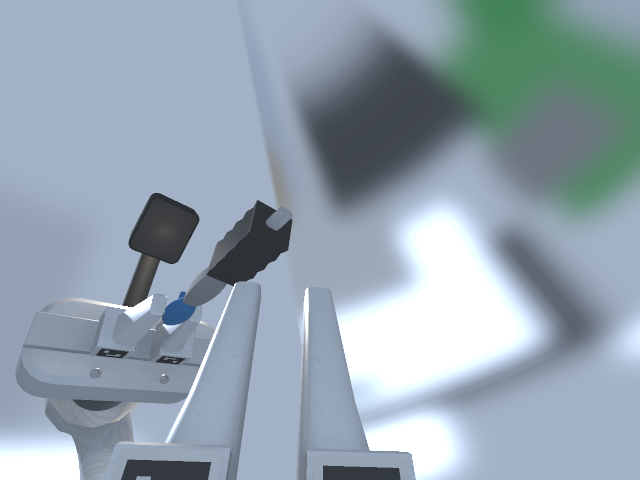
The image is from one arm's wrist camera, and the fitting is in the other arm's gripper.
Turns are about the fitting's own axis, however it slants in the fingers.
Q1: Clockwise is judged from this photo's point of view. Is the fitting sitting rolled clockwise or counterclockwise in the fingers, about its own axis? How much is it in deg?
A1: 9° clockwise
